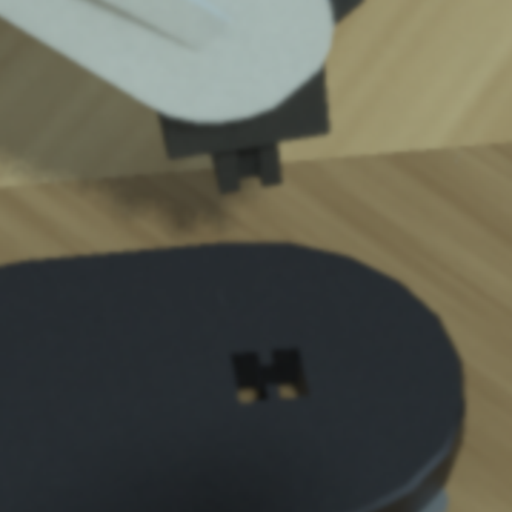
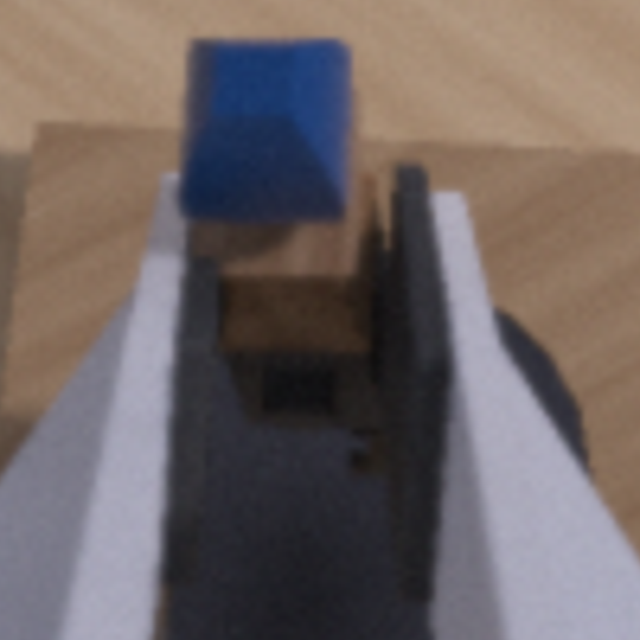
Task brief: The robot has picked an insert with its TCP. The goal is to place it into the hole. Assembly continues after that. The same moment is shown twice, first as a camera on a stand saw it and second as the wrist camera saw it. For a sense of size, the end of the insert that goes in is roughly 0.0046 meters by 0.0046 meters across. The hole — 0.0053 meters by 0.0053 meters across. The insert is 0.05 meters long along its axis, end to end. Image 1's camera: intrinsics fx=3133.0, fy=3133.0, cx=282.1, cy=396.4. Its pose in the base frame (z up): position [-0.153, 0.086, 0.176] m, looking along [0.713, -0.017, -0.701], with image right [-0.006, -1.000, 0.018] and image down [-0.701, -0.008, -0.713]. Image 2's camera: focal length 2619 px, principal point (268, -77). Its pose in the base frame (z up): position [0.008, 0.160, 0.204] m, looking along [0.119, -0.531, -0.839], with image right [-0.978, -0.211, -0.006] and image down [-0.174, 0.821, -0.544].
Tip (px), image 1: (246, 172)
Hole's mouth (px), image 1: (269, 374)
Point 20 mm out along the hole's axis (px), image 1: (273, 172)
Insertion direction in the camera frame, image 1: [-0.02, 0.71, 0.70]
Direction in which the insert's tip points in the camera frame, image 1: [0.08, 0.76, 0.64]
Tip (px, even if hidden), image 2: (325, 372)
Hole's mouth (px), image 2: (383, 445)
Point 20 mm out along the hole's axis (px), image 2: (391, 339)
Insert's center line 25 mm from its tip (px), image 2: (294, 246)
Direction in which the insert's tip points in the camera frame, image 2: [0.10, 0.47, 0.88]
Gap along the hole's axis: 16 mm
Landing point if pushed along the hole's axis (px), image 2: (322, 456)
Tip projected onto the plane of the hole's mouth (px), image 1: (244, 334)
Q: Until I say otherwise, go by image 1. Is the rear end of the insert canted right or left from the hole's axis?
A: Left
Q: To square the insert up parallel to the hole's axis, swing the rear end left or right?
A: Right
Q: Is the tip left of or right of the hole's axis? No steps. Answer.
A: Left
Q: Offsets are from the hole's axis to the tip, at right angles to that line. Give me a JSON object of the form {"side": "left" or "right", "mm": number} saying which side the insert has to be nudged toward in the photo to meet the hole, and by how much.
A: {"side": "right", "mm": 2}
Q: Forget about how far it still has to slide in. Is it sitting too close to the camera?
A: No
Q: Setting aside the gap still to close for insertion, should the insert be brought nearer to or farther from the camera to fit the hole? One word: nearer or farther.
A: nearer
